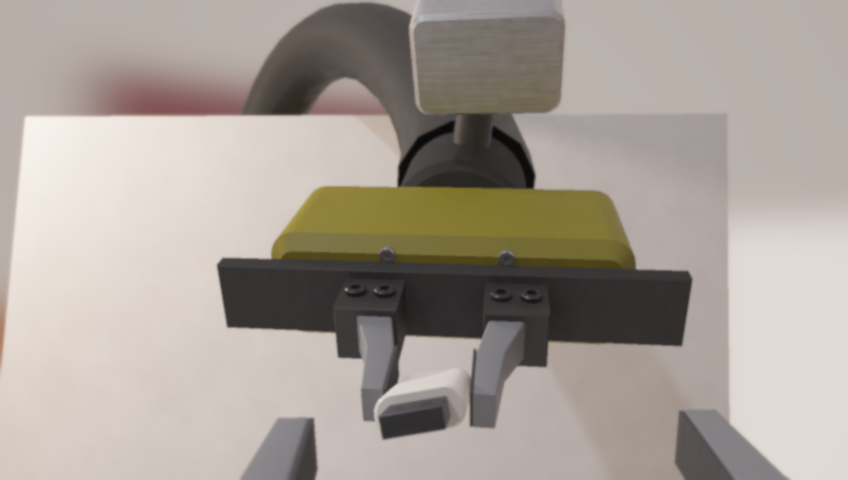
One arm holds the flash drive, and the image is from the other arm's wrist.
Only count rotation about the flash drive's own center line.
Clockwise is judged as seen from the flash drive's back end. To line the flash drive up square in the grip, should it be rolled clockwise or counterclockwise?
Counterclockwise
